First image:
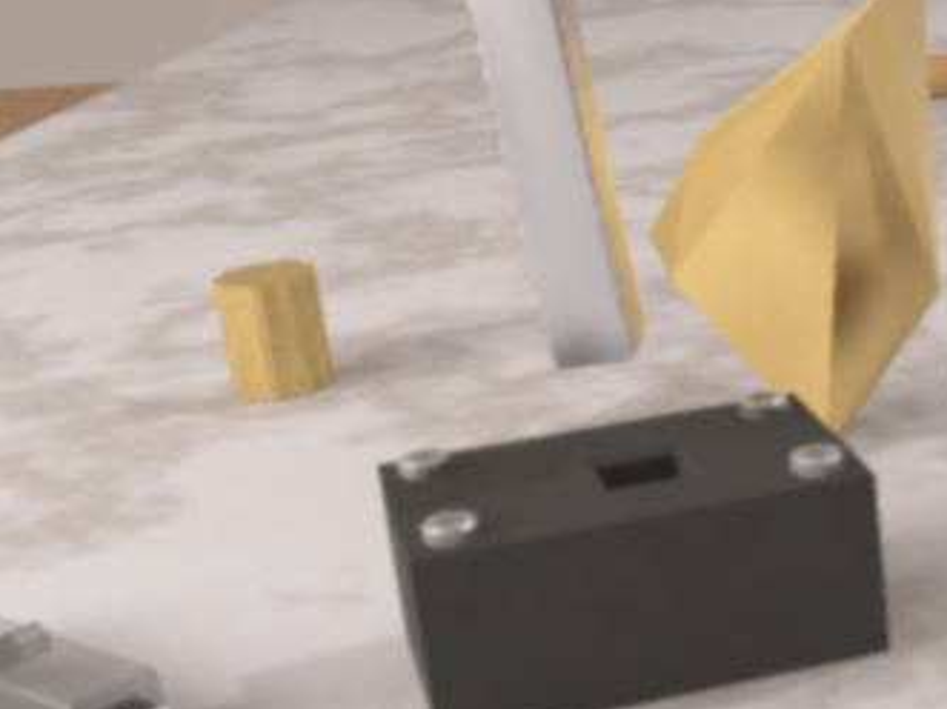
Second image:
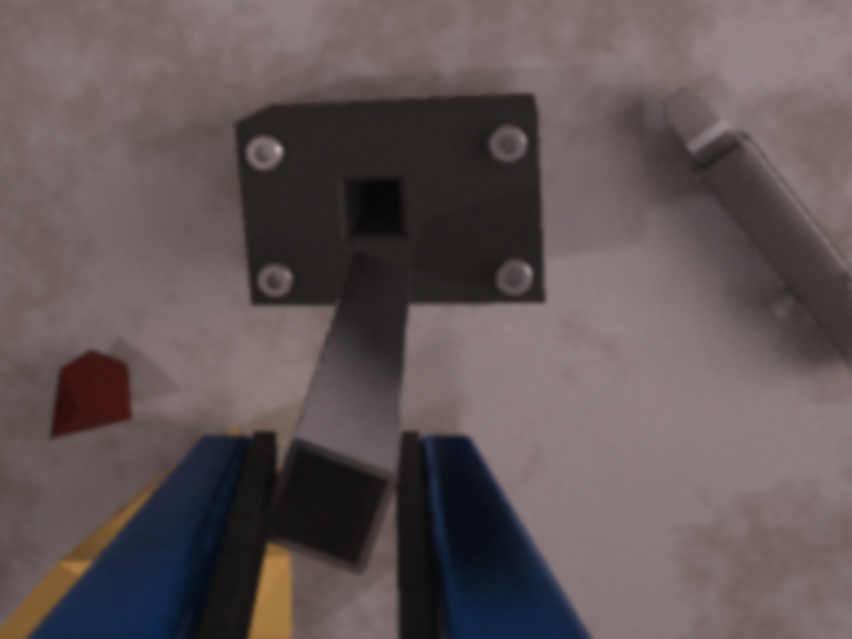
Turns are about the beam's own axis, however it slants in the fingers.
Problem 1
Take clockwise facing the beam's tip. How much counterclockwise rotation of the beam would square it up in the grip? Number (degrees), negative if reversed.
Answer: -19
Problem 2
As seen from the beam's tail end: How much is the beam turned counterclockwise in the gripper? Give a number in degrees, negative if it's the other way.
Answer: -19
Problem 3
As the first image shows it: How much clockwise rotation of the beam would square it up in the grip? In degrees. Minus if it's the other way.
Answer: -19
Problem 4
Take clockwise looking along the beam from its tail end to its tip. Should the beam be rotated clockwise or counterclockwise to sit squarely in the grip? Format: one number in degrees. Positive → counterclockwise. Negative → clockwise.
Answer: +19
